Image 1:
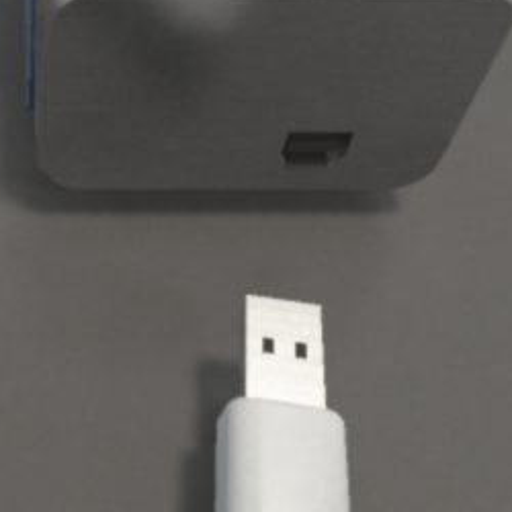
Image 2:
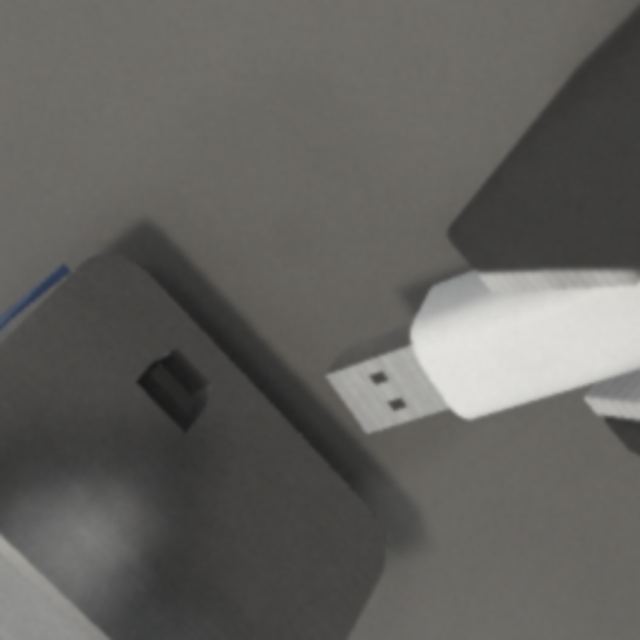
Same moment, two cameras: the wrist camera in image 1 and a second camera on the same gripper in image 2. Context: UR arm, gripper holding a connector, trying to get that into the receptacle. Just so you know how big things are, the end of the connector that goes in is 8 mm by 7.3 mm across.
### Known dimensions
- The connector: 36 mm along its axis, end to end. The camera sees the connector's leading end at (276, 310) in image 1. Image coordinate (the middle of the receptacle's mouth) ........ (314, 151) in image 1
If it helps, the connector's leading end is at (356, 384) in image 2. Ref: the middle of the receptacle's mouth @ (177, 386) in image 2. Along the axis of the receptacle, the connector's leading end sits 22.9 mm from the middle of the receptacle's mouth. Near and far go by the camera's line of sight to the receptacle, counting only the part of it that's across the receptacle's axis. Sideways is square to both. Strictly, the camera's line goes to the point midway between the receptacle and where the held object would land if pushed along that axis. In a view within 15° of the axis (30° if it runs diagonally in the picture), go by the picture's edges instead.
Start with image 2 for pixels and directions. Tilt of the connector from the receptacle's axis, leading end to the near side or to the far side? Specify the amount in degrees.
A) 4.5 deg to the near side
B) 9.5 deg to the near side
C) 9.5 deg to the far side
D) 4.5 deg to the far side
B
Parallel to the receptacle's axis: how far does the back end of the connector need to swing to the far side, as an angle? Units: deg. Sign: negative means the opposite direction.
-9.5
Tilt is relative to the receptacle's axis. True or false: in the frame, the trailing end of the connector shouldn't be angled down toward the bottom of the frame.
True
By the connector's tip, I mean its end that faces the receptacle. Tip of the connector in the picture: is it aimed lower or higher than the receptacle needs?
higher
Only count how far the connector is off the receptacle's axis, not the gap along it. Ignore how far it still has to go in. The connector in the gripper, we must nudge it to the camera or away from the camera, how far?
To the camera, 3.4 mm.
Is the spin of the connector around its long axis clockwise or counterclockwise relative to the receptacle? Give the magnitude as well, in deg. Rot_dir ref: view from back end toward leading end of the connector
0.0 deg
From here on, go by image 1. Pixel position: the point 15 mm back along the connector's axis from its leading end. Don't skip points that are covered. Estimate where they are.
(278, 447)
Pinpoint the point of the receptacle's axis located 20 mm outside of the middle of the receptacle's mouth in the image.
(354, 287)
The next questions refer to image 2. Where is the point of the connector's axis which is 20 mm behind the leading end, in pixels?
(517, 329)
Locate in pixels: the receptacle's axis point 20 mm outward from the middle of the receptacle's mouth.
(278, 328)
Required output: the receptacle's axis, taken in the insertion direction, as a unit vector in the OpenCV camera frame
[-0.62, 0.35, 0.71]
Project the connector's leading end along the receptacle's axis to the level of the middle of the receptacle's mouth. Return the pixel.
(233, 444)
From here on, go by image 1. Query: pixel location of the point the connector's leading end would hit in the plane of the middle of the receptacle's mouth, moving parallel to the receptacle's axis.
(240, 151)
